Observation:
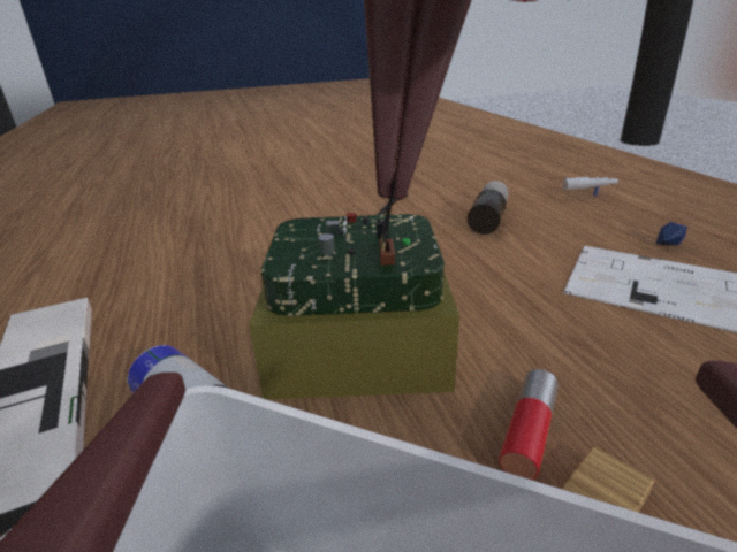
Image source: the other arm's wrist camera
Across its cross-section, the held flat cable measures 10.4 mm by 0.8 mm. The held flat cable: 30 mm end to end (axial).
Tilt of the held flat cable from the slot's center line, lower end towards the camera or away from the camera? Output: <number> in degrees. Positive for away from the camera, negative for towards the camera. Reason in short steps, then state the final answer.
If it were straight, the held flat cable would be seen about 65° from end-on
It's seen about 66° from end-on
Its upper end leans 66 - 65 = 1° away from the camera, so its lower end points towards the camera
Final answer: -1

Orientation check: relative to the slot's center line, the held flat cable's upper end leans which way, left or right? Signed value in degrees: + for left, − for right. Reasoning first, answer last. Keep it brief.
Lower end at [382, 246]
30 mm back along its center line: [394, 179]
If it were straight, that would be at [381, 178]
The difference has a component of 13.5 px right
At about 2.49 px/mm, that's 13.5 / 2.49 = 5.4 mm
Its upper end leans asin(5.4 / 30) = 10° that way, so its lower end points left
Final answer: -10

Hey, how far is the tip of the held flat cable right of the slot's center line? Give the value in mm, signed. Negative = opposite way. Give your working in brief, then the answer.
Lower end at [382, 246], slot at [386, 246]
Gap along the axis ≈ 0.2 mm
Pushed straight in, it lands at [382, 246]
Its miss has a component of 4.4 px left
Scale that way ≈ 2.31 px/mm
Offset = 4.4 / 2.31 = 1.9 mm
Final answer: -1.9
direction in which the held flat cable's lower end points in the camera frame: [-0.15, 0.87, 0.47]
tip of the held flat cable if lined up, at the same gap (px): [386, 245]
